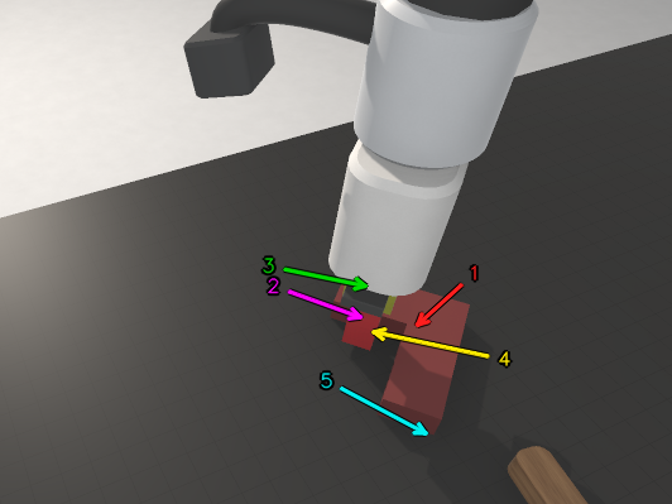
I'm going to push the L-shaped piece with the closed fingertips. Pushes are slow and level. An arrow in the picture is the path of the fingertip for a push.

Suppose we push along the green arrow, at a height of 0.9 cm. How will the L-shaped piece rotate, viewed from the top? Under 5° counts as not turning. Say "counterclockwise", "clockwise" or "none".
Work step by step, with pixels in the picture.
The push goes from [285, 269] to [365, 286].
In the picture, it goes mostly right.
The center of mass is at [407, 338].
The push's line passes above the center of mass.
Pushing right, above the center of mass, turns it clockwise.
Answer: clockwise
